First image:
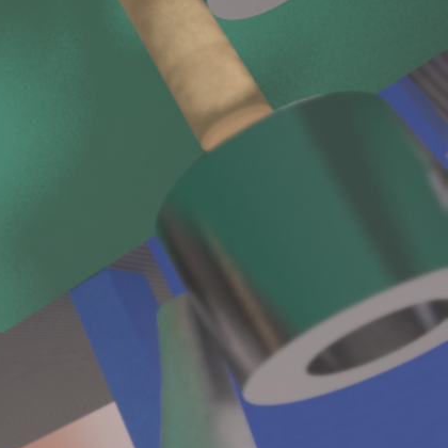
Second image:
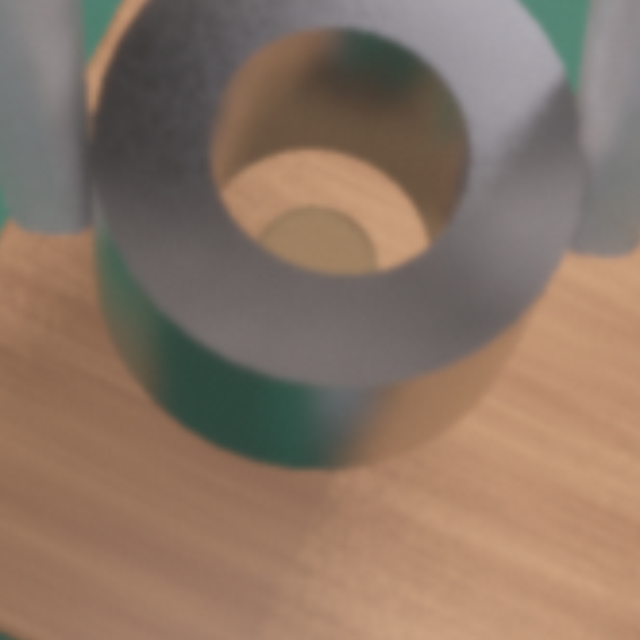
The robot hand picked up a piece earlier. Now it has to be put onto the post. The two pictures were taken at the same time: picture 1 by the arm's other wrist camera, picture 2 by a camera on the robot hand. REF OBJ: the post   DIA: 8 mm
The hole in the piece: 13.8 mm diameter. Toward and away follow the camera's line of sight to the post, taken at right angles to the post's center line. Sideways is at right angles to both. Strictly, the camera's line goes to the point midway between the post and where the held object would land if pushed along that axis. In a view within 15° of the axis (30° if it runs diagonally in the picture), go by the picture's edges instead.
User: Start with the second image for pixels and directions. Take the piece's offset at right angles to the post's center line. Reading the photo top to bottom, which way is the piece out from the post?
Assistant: Toward the bottom
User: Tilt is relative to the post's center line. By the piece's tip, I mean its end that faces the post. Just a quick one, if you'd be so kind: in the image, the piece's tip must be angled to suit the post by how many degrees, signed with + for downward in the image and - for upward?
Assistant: -6°
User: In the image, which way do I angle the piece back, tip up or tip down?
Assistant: Tip up
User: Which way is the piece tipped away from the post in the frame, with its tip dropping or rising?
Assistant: dropping
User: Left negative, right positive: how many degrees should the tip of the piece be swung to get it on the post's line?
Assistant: 4°
